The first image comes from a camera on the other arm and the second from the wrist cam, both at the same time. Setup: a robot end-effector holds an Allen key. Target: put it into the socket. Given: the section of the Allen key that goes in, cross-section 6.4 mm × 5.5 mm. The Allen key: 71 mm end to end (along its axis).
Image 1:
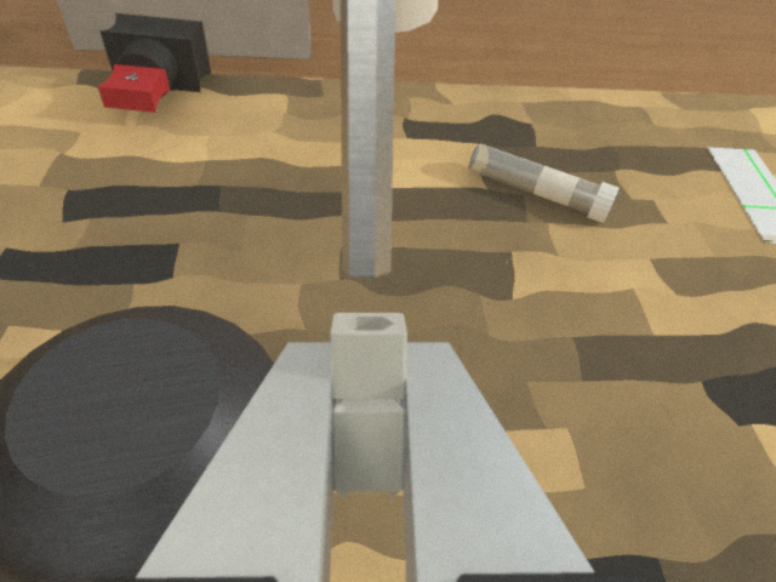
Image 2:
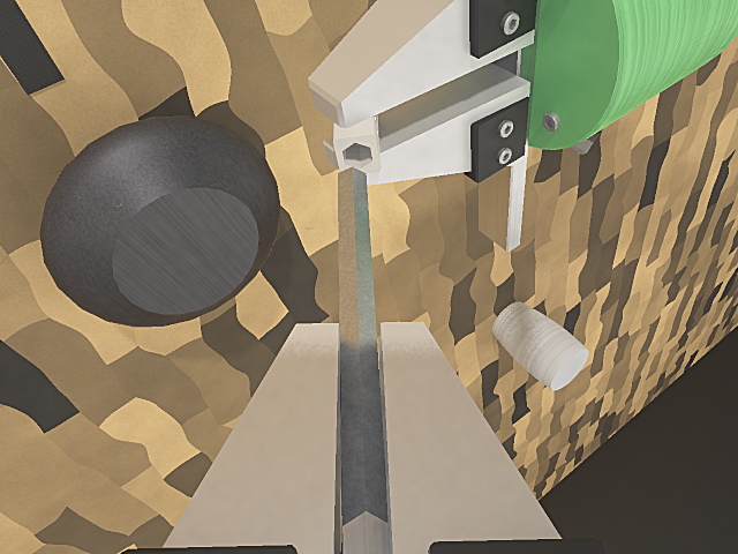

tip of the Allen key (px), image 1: [366, 272]
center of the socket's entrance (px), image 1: [368, 323]
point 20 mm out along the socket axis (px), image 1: [369, 165]
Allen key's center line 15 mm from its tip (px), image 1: [367, 153]
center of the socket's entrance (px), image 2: [357, 156]
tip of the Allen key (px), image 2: [351, 178]
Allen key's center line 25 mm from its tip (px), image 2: [355, 273]
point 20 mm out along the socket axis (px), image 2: [358, 224]
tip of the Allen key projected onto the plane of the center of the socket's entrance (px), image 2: [351, 158]
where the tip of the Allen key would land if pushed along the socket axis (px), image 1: [366, 320]
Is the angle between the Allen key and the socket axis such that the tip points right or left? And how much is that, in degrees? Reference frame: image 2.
1 degree left
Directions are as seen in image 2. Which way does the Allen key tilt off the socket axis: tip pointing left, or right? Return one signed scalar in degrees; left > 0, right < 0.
1
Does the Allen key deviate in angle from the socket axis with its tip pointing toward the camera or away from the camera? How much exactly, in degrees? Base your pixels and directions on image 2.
0 degrees
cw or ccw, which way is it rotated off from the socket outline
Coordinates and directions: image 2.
cw
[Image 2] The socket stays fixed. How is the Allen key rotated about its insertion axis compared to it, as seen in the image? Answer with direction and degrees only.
clockwise 12 degrees
